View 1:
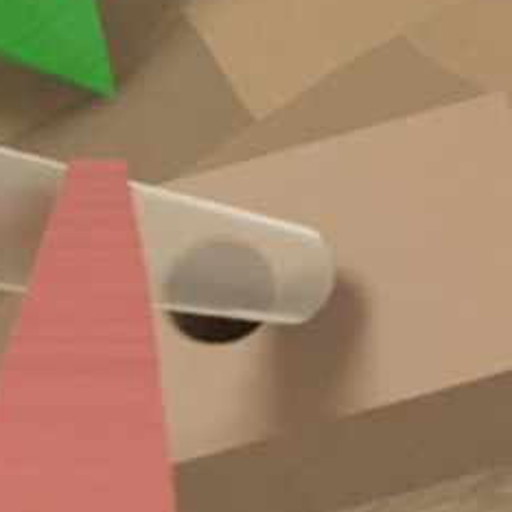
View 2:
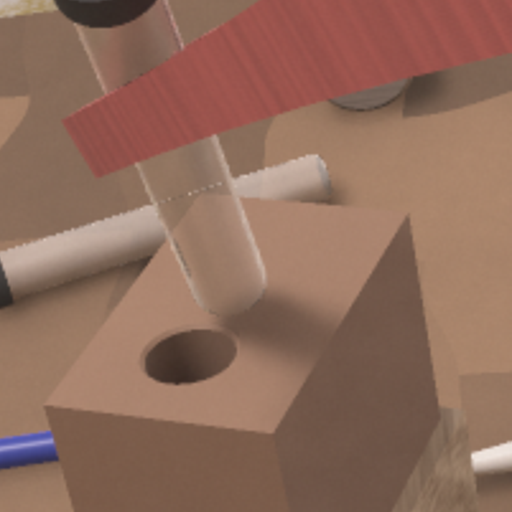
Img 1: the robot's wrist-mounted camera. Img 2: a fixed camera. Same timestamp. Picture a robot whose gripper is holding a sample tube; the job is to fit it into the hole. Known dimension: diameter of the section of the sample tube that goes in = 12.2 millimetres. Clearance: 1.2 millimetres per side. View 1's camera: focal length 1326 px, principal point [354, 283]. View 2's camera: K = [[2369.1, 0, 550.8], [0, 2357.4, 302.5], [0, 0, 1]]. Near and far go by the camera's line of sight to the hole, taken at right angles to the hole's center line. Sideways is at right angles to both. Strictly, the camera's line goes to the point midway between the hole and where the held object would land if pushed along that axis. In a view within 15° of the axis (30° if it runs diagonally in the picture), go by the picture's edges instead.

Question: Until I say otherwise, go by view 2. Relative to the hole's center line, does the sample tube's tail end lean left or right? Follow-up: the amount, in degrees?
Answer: Left, 5.0°
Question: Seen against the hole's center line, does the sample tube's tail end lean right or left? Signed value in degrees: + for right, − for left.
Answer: -5.0
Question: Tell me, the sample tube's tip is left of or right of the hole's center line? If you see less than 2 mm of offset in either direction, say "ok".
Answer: Right
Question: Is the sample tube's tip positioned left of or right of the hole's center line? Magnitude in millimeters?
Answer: Right, 8.5 mm
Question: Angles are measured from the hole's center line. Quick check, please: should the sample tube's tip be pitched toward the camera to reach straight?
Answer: Yes
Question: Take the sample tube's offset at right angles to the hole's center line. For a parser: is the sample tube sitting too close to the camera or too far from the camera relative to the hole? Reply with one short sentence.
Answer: It is too far from the camera.
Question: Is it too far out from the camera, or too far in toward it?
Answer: Too far out from the camera, 6.5 mm.
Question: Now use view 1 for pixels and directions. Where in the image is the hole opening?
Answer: [219, 290]
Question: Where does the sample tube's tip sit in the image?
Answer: [295, 275]
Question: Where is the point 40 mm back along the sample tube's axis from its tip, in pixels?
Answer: [94, 236]
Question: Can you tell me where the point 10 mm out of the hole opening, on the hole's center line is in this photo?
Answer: [205, 258]
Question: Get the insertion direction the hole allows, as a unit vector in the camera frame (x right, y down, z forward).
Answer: [0.08, 0.39, 0.92]
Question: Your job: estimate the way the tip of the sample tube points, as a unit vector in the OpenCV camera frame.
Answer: [0.45, 0.09, 0.89]
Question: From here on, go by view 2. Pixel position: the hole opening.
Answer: [189, 353]
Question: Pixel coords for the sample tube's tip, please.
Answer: [229, 284]
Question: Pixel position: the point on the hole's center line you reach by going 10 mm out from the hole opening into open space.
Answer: [177, 302]
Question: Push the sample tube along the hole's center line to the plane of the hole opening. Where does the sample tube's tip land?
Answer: [237, 319]
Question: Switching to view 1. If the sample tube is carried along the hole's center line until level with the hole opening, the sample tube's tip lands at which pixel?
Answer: [301, 296]
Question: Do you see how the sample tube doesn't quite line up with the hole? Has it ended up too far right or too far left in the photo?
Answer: It's ended up too far right.
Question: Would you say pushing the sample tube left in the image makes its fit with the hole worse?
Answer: No
